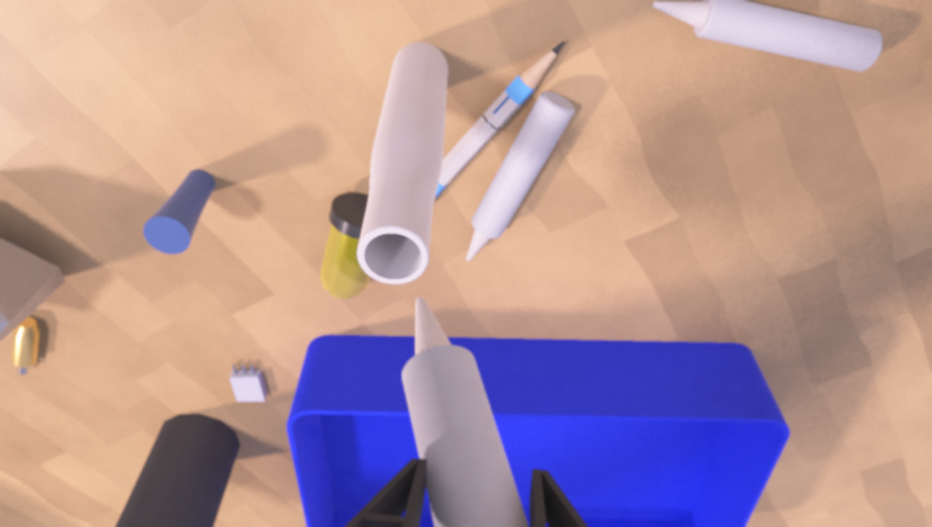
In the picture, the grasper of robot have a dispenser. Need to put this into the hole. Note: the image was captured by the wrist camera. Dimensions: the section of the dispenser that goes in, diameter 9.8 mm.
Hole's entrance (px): (393, 256)
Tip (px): (419, 299)
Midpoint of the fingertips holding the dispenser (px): (478, 479)
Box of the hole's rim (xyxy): [364, 233, 421, 279]
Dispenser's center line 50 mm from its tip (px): (472, 492)
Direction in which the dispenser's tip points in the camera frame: [-0.24, -0.67, 0.71]
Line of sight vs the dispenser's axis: 47°
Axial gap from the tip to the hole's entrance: 17.7 mm
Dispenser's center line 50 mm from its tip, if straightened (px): (404, 482)
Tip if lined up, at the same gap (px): (386, 301)
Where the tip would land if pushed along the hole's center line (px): (423, 255)
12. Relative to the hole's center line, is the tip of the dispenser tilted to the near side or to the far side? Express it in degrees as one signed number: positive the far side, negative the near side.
-5
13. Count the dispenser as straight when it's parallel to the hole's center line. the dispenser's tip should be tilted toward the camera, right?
no
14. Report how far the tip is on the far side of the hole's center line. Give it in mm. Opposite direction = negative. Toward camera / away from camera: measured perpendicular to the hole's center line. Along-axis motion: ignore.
-1.5
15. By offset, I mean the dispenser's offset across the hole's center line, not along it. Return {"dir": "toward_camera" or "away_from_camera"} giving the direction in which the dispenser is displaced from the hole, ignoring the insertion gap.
{"dir": "toward_camera"}
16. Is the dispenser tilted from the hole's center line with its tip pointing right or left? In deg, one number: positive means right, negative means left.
-15
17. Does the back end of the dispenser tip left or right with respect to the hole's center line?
Right
